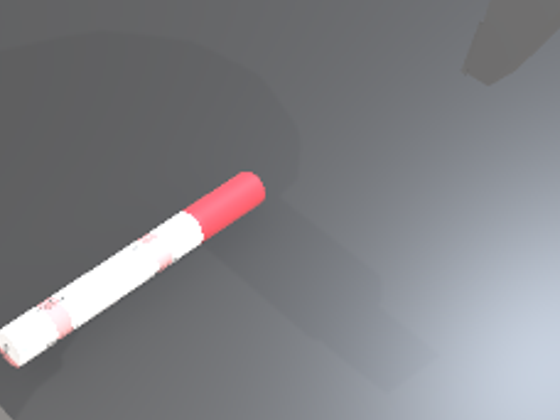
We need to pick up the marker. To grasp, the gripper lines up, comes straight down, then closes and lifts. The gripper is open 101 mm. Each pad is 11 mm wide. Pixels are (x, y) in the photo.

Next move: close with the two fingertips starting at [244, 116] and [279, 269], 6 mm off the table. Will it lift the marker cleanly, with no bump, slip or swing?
No
